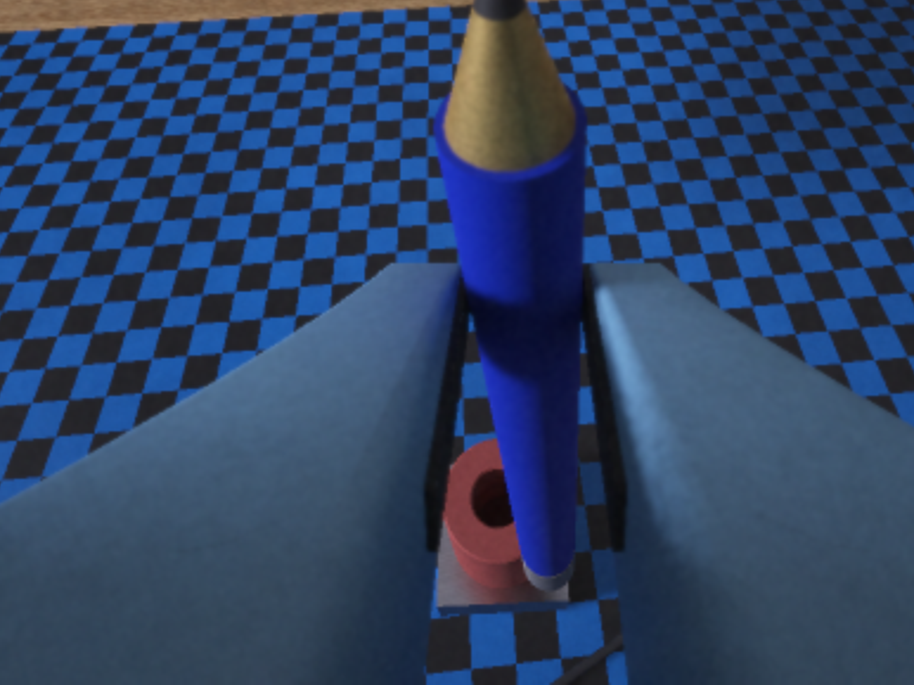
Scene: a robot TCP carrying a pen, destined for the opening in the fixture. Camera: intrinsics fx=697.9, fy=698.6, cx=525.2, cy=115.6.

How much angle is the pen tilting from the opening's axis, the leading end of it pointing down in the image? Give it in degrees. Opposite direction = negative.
0
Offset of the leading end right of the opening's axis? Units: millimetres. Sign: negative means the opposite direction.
10.3
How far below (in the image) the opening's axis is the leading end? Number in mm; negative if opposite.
12.2
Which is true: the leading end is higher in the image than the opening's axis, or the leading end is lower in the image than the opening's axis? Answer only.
Lower
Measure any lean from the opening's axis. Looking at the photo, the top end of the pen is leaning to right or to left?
left
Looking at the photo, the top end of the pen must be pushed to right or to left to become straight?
right
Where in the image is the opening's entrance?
(498, 496)
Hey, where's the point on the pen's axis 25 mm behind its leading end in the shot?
(546, 528)
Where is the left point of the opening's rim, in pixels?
(472, 496)
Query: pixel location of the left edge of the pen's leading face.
(528, 562)
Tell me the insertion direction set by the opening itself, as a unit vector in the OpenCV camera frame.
[0.00, 0.69, 0.72]
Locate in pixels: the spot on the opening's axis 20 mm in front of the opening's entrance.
(495, 466)
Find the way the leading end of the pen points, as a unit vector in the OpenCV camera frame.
[0.04, 0.69, 0.72]
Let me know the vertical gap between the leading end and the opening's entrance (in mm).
1.9
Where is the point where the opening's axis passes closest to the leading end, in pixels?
(498, 494)
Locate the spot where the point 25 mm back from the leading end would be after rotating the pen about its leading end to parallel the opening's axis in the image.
(552, 528)
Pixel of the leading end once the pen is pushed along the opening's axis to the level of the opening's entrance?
(548, 564)
